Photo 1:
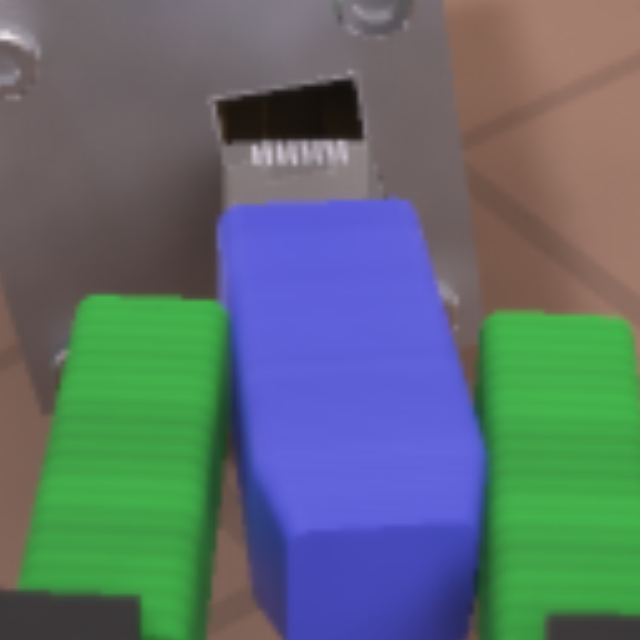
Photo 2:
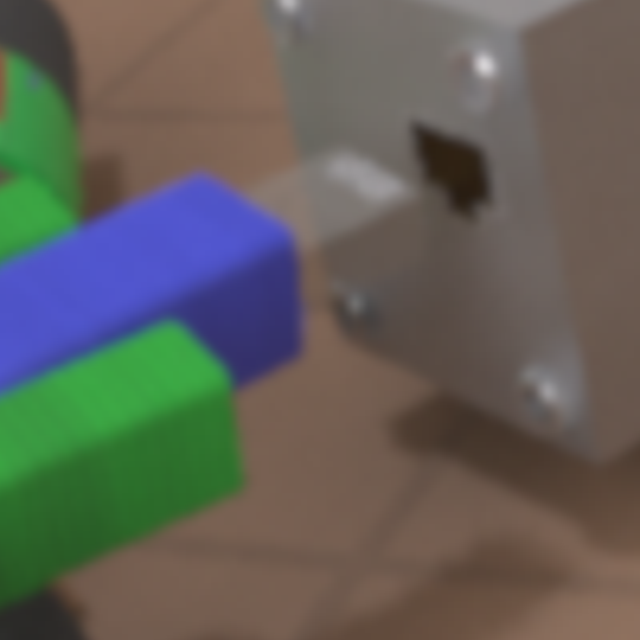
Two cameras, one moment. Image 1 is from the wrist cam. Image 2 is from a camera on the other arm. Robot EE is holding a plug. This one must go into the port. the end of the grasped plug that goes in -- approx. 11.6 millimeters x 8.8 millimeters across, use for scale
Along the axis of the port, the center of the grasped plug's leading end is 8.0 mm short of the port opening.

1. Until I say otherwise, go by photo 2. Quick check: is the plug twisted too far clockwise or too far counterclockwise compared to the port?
clockwise
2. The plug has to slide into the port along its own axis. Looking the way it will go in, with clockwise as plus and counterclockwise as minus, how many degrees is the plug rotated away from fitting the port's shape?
+10°
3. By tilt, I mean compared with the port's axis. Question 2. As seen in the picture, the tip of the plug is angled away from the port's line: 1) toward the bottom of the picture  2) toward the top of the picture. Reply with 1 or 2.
1
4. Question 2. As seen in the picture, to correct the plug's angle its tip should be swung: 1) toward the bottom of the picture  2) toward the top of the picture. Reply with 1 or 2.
2
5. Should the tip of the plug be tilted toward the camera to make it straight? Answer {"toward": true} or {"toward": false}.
{"toward": true}
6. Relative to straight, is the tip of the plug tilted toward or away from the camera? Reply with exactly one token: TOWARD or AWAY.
AWAY
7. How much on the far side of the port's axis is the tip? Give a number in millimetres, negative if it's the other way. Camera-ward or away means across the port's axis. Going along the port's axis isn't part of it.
0
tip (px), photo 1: [296, 174]
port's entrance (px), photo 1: [290, 121]
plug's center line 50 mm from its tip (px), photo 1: [378, 581]
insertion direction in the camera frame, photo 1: [-0.12, -0.64, 0.76]
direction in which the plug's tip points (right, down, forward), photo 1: [-0.16, -0.58, 0.80]
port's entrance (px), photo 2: [453, 164]
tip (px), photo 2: [384, 200]
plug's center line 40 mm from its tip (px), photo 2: [17, 382]
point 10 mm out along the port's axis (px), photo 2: [367, 209]
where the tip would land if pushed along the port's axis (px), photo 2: [452, 164]
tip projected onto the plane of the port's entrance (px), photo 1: [290, 122]
